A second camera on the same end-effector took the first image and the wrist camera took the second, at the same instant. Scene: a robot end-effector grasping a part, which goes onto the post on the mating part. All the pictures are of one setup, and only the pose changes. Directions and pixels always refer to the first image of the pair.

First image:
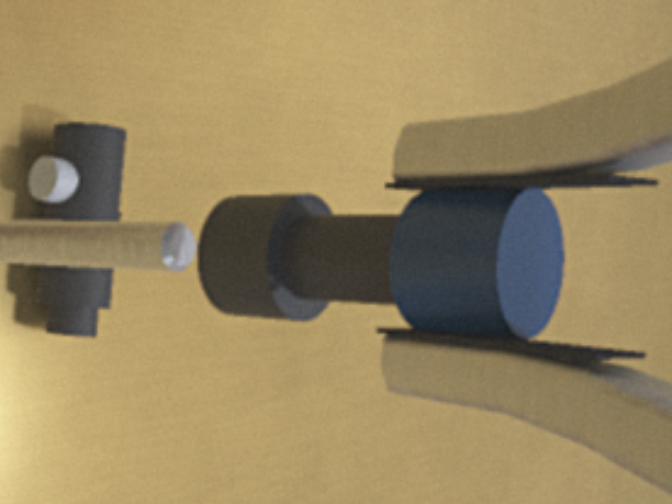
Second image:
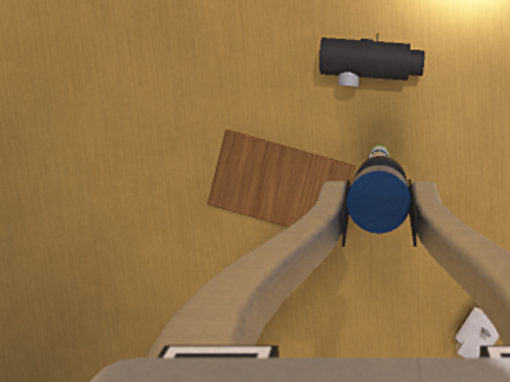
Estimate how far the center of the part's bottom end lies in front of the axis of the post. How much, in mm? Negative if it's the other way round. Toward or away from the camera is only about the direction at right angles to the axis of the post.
1.8

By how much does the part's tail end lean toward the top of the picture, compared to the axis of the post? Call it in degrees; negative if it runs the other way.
0.5

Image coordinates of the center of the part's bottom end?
(234, 255)

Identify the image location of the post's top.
(183, 246)

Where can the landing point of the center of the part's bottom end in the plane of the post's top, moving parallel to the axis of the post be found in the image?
(175, 253)

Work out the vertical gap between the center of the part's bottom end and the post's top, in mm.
11.9 mm

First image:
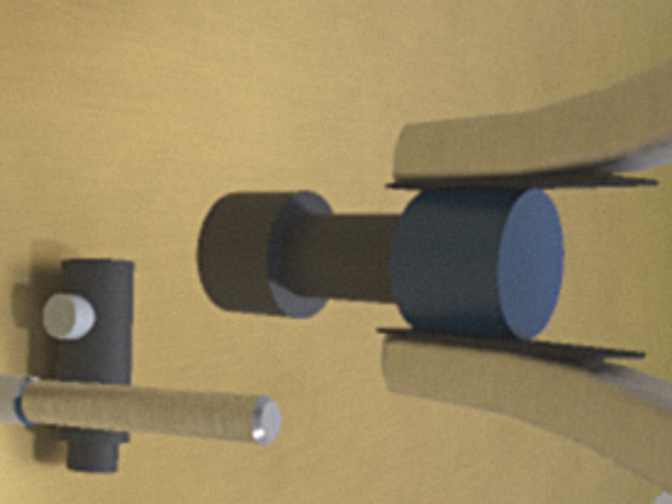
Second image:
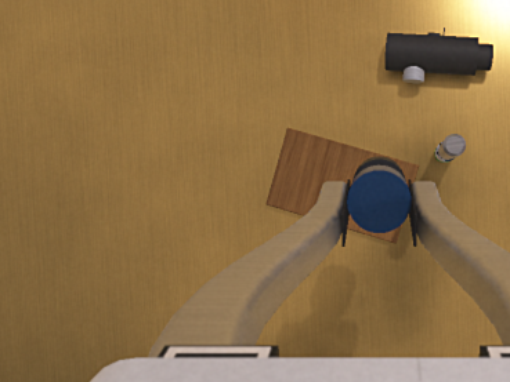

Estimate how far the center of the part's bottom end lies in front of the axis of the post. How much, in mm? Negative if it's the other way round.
14.8

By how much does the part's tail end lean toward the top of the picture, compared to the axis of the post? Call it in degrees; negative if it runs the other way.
-5.2

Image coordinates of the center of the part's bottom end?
(234, 252)

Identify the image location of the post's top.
(271, 420)

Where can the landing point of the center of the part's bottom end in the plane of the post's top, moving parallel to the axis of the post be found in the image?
(224, 252)

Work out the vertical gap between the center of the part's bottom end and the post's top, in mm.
1.8 mm

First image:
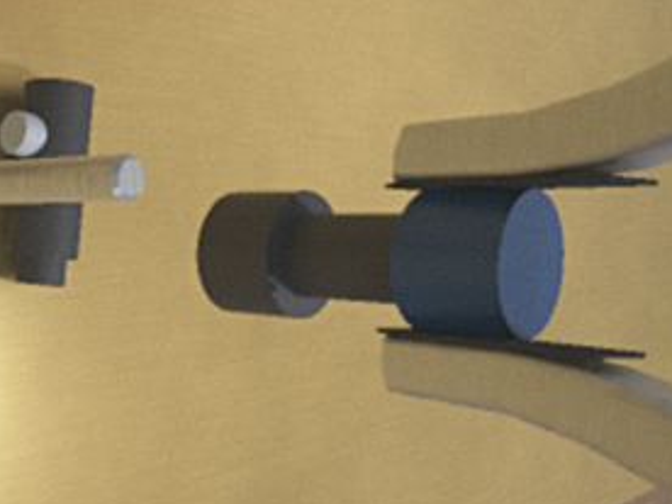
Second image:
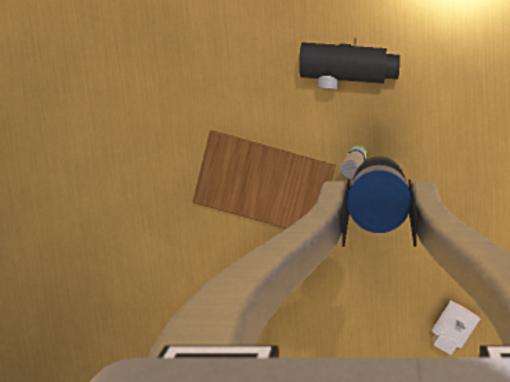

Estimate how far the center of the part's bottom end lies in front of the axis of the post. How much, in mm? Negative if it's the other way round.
2.1

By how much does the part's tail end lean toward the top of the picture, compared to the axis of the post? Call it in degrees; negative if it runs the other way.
0.0

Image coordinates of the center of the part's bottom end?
(234, 252)

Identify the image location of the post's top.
(131, 177)

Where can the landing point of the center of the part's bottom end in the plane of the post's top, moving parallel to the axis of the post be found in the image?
(122, 247)

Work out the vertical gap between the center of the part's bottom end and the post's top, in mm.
23.8 mm

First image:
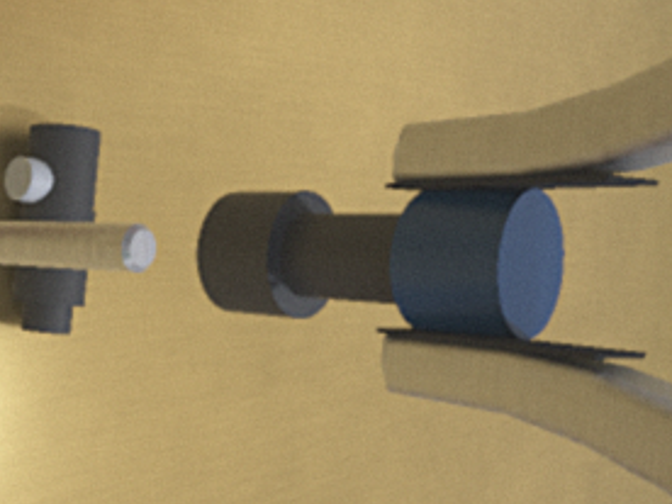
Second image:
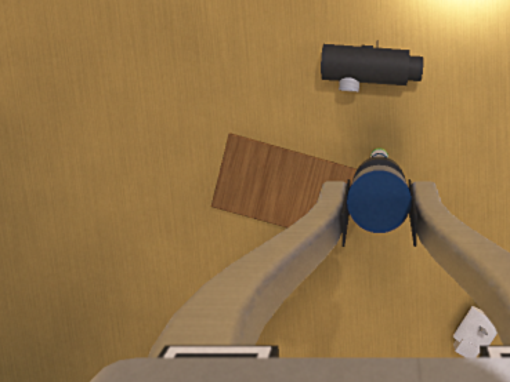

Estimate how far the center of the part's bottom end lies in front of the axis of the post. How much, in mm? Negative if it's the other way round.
0.0

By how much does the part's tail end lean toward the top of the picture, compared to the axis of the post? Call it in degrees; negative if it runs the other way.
0.0

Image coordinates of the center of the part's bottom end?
(234, 252)

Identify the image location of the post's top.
(143, 248)

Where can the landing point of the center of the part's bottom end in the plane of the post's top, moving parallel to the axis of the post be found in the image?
(143, 248)

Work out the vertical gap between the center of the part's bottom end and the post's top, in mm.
18.9 mm

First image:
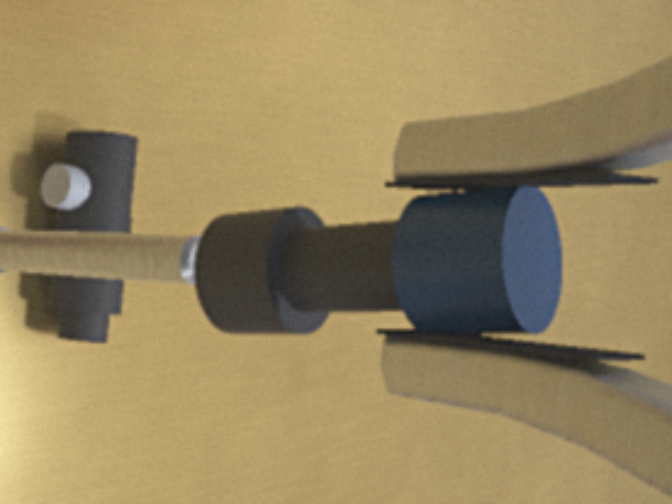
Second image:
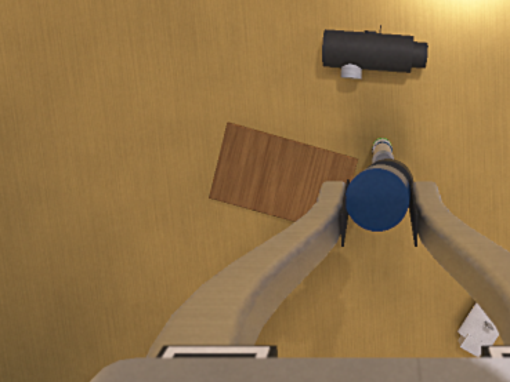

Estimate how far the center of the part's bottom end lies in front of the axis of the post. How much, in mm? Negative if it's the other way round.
7.2

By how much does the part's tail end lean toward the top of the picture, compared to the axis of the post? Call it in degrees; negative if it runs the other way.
5.4

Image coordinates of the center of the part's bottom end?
(230, 273)

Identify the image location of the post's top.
(201, 260)

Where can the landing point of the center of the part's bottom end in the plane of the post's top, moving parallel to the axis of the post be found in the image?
(172, 270)

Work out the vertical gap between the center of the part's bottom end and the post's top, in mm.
11.6 mm

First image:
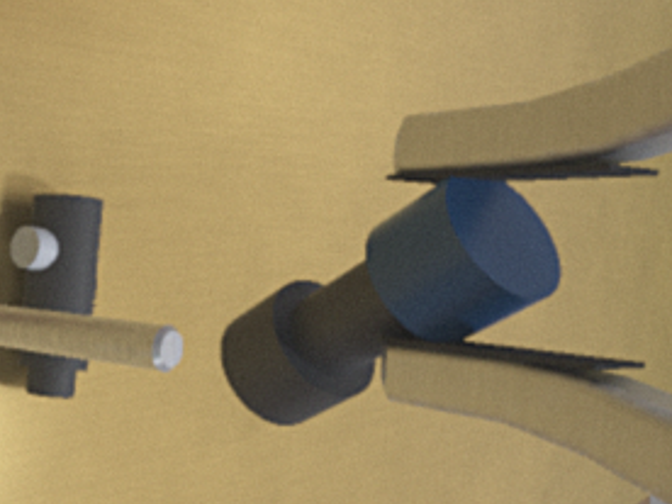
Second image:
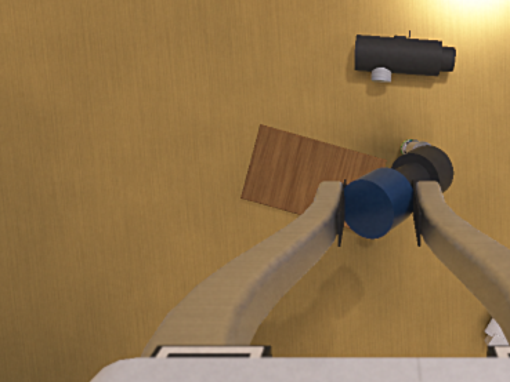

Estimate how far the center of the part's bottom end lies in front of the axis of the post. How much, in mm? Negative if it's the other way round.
6.0

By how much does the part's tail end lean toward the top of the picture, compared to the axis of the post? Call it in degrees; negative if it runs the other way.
28.0

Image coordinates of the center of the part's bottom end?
(268, 369)

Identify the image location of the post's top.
(171, 349)

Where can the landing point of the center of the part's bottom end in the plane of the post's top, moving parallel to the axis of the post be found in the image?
(150, 352)

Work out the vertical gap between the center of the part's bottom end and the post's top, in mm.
23.5 mm
